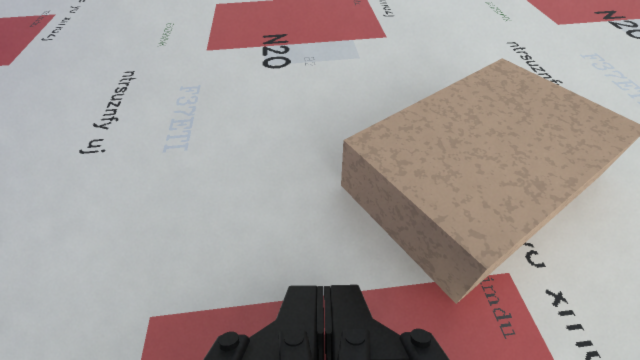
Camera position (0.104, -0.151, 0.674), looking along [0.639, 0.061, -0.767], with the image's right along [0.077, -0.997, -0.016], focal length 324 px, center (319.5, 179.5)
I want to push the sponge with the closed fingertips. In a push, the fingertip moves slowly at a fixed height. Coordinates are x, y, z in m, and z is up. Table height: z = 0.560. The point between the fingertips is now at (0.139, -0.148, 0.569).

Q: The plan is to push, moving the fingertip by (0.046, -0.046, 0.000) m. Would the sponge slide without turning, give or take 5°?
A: Yes

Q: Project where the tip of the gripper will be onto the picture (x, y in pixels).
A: (447, 201)
